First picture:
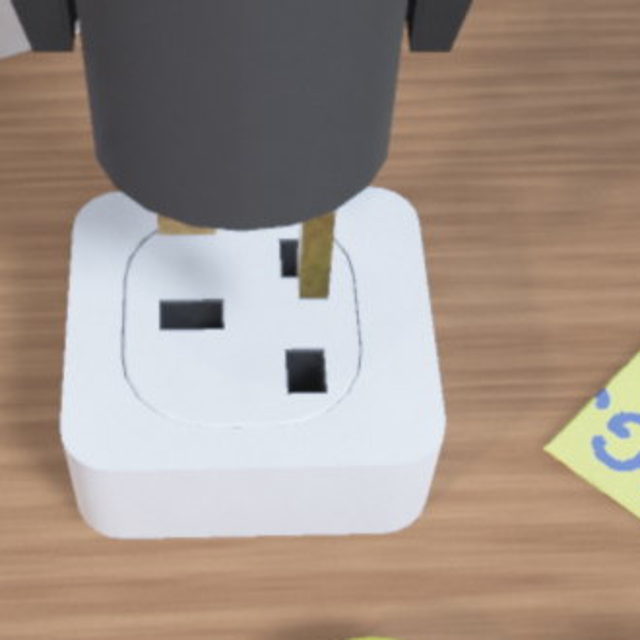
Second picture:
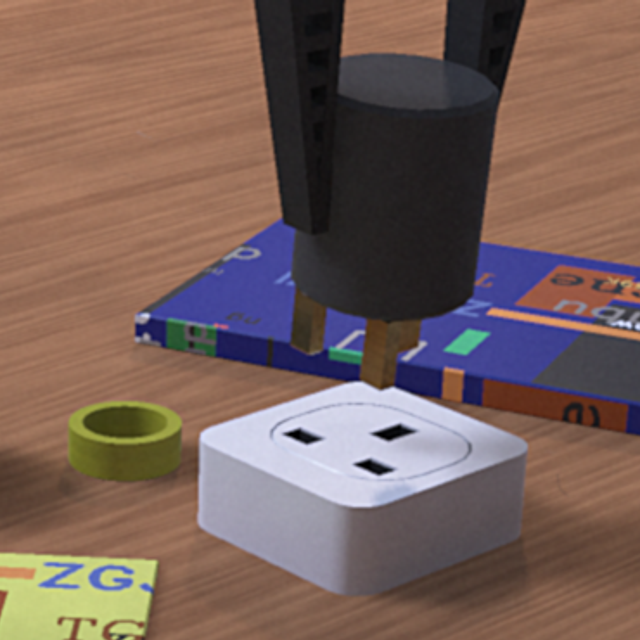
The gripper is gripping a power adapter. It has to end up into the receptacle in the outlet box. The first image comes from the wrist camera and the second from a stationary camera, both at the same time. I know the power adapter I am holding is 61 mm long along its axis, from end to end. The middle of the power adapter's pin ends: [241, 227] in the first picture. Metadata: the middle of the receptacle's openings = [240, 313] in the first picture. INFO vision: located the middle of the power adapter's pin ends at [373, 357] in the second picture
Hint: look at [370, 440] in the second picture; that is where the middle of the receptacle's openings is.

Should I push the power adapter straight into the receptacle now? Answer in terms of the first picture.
Not yet. Swing the power adapter's tail end 4 degrees toward the viewer, pivoting on its tip. Then push it straight in.
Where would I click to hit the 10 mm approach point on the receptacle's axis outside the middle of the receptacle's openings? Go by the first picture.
[240, 270]
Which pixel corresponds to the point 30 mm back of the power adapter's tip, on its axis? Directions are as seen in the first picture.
[241, 37]
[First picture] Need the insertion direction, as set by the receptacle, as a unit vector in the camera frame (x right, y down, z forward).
[0.00, 0.51, 0.86]
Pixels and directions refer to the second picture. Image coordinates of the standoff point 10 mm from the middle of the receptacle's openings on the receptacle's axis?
[372, 397]
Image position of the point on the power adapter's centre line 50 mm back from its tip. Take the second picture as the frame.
[398, 133]
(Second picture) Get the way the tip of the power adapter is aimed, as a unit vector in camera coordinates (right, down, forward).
[-0.04, 0.87, 0.50]
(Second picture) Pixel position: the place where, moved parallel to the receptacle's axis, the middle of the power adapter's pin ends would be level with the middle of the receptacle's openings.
[368, 440]
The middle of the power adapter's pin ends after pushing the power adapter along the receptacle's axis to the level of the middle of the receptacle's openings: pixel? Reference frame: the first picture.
[241, 315]
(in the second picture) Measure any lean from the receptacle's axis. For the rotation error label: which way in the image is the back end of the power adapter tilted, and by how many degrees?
Right, 3°
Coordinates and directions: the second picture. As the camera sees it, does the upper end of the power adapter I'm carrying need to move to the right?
No
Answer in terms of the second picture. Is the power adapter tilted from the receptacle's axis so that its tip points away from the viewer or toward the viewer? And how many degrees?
Away, 3 degrees
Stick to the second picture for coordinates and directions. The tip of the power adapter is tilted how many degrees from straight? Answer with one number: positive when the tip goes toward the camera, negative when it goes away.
-3°
